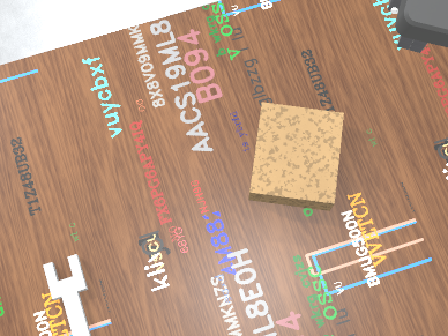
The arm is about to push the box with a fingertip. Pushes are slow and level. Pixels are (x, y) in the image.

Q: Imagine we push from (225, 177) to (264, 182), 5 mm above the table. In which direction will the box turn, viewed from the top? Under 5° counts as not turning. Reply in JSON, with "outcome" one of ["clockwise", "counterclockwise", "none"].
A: {"outcome": "counterclockwise"}

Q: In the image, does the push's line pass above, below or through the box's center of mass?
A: Below it

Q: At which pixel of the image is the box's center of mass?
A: (295, 156)

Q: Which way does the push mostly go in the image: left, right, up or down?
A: right
